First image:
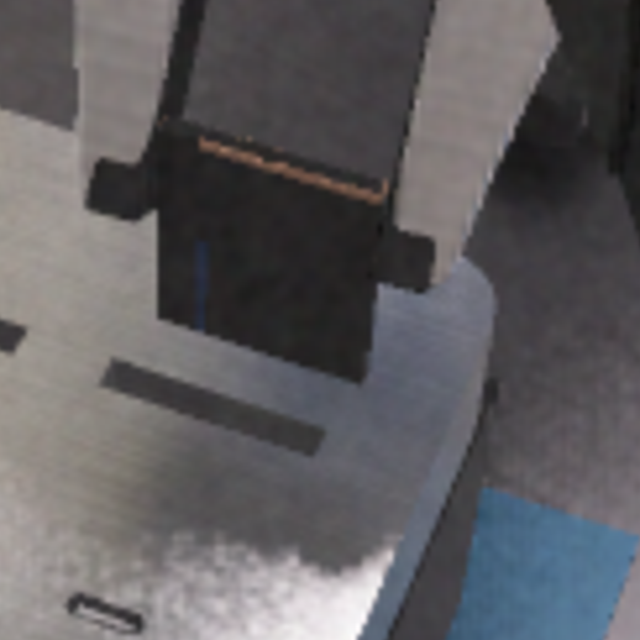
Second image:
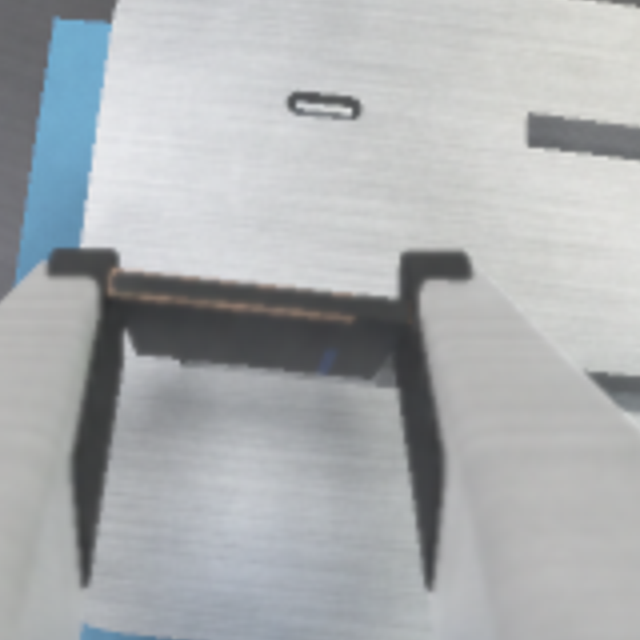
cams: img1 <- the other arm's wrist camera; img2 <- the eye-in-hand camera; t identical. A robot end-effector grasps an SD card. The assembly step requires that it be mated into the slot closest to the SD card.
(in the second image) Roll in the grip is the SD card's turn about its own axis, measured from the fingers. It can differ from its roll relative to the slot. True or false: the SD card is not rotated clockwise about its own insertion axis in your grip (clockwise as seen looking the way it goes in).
False
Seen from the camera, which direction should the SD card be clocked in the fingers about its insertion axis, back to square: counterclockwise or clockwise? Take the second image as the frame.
counterclockwise
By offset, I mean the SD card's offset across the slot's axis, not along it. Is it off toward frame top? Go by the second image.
No
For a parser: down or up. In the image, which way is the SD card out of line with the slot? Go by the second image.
down
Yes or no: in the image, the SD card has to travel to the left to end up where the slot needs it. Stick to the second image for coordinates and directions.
No
